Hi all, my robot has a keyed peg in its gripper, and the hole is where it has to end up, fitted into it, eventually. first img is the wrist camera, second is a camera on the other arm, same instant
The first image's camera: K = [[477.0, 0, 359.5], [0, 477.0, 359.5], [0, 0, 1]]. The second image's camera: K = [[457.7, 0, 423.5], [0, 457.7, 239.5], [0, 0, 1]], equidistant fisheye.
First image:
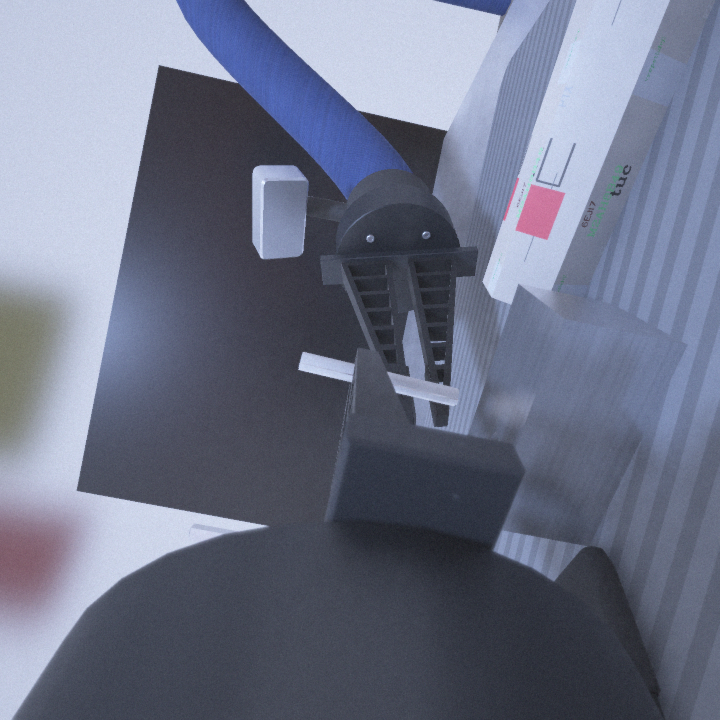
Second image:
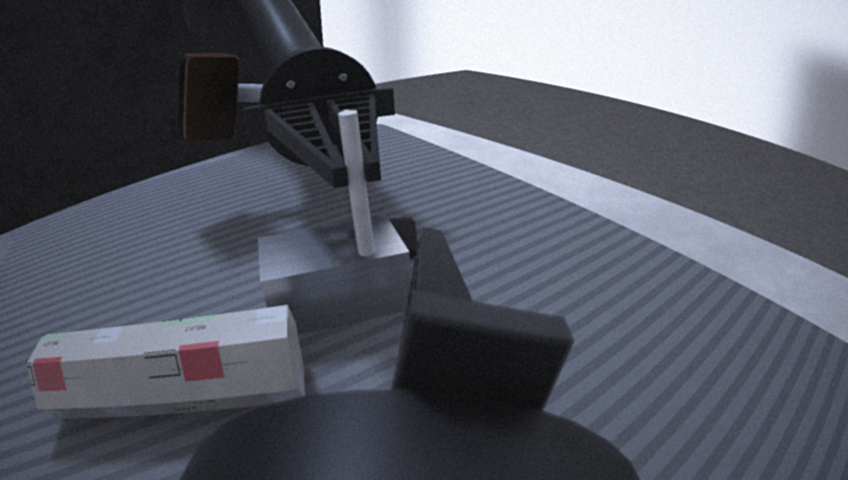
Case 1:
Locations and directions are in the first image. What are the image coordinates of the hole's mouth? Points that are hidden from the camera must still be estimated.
(493, 444)
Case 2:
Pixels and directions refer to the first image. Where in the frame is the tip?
(455, 397)
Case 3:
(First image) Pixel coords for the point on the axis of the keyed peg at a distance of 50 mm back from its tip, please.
(330, 367)
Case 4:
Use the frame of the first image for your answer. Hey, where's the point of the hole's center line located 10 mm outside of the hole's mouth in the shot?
(463, 438)
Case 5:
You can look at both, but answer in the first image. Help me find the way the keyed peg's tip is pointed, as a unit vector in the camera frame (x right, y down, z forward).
[0.97, 0.23, 0.06]
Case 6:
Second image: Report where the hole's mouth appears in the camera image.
(354, 234)
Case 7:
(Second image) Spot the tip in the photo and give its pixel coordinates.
(366, 251)
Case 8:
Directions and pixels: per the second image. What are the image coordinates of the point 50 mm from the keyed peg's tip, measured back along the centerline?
(351, 141)
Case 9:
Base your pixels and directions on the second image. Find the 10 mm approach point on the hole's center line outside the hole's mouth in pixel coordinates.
(352, 216)
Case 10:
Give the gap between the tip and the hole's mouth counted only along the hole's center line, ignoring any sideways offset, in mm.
8 mm
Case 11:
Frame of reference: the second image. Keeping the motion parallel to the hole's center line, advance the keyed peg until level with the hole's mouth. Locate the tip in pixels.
(368, 266)
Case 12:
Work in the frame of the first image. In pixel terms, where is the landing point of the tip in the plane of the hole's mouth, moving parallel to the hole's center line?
(474, 401)
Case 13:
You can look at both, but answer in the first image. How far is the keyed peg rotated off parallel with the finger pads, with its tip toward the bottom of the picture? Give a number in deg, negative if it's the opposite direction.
2
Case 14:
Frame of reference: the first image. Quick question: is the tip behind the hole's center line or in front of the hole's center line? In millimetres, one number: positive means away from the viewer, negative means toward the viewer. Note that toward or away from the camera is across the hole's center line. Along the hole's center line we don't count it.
29
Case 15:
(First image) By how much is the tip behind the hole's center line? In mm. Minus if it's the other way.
29
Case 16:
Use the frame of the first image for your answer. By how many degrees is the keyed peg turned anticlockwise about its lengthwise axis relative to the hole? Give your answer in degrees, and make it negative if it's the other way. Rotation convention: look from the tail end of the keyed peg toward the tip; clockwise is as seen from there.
-1
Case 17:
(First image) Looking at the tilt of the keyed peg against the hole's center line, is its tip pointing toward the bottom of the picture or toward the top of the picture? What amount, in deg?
down, 2°
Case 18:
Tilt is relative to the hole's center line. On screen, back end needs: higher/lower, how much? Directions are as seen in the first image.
Lower, 2°
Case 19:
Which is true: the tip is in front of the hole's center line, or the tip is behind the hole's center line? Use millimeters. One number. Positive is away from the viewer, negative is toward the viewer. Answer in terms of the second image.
-32
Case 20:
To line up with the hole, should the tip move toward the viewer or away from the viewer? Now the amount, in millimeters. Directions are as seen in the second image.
away, 32 mm
